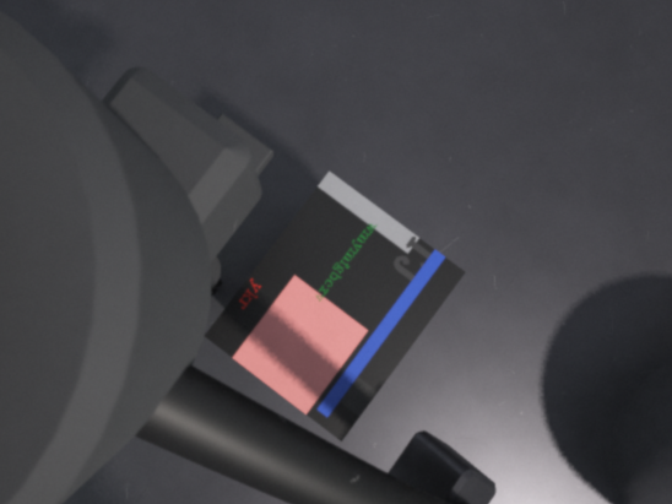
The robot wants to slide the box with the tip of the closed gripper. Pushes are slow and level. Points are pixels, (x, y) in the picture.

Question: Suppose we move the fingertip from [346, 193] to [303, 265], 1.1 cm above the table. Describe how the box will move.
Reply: It slides, and turns counterclockwise by about 20° (seen from above).
